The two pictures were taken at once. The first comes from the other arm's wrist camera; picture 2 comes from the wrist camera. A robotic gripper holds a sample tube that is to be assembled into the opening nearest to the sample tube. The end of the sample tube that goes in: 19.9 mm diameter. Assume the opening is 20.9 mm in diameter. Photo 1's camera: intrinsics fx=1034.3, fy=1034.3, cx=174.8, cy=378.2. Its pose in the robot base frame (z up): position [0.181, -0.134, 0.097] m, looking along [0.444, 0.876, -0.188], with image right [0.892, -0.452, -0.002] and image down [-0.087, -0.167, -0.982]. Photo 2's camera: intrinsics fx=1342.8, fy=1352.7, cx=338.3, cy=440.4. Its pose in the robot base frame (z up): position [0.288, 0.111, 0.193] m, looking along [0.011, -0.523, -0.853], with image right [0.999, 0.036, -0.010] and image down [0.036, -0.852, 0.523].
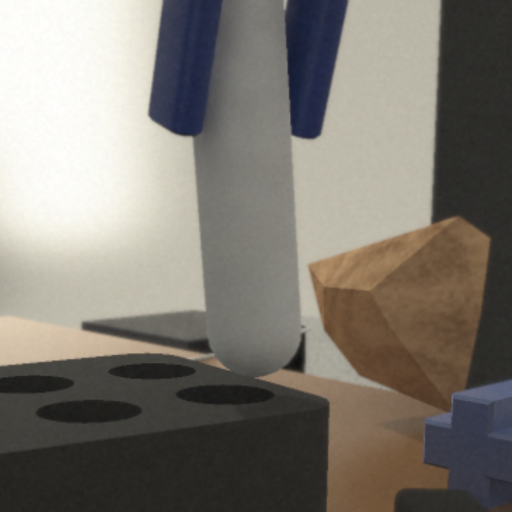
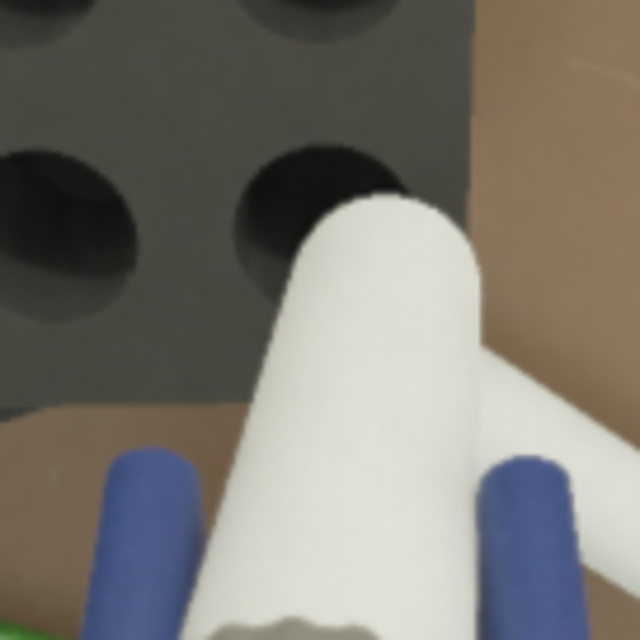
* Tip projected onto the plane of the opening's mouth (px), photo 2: (390, 243)
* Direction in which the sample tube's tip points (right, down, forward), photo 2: [0.10, -0.52, 0.85]
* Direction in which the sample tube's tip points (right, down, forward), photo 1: [0.08, 0.97, 0.22]
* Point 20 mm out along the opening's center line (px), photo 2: (322, 313)
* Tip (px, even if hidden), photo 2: (391, 256)
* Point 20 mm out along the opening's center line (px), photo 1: (225, 299)
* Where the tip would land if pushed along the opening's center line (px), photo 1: (256, 391)
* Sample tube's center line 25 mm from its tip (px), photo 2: (374, 362)
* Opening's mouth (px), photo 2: (325, 234)

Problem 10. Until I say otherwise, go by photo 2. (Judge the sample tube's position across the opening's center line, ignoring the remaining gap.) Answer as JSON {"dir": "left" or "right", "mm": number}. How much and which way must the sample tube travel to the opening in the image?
{"dir": "left", "mm": 7.3}

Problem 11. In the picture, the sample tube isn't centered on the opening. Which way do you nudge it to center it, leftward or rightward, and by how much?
Leftward, 7.3 mm

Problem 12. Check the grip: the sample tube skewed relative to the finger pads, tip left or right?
Right
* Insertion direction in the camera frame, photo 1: [0.00, 0.98, 0.19]
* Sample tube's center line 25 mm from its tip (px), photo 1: (249, 257)
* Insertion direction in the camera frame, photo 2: [0.01, -0.52, 0.85]

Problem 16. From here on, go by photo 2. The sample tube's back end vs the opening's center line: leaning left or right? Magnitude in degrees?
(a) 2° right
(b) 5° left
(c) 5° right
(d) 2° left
b

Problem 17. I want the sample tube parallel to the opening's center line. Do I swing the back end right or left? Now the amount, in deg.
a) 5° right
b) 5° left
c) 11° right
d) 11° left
a
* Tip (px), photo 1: (257, 375)
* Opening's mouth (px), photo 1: (225, 394)

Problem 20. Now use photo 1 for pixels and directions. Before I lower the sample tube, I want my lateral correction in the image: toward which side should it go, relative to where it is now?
The left.

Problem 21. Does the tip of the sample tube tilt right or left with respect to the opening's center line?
Right

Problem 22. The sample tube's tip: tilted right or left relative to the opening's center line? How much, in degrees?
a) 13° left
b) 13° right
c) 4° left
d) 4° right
d

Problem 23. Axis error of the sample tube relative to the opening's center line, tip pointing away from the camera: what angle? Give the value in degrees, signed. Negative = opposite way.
2

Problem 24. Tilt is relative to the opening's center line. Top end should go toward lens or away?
away
